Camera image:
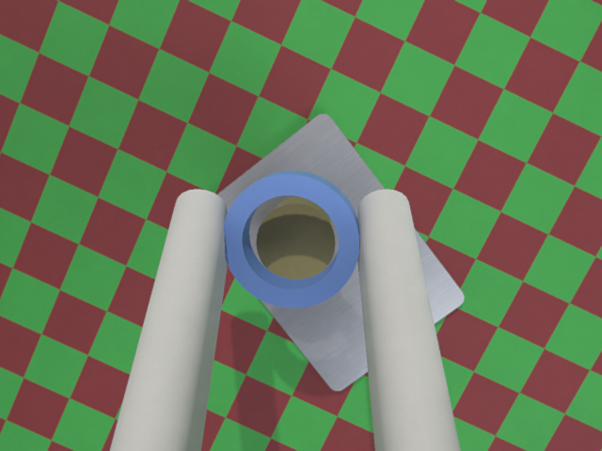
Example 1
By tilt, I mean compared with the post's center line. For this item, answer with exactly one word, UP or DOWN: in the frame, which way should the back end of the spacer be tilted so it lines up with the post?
UP

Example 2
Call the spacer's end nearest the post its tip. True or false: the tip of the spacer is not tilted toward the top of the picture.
False

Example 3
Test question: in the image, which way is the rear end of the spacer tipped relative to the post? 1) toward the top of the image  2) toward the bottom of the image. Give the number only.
2

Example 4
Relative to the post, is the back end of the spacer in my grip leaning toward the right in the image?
No

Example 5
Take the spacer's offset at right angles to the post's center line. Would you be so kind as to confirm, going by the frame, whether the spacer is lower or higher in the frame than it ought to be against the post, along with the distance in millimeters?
Higher, 3.8 mm

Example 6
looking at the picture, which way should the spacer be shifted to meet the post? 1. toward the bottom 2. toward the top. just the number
1
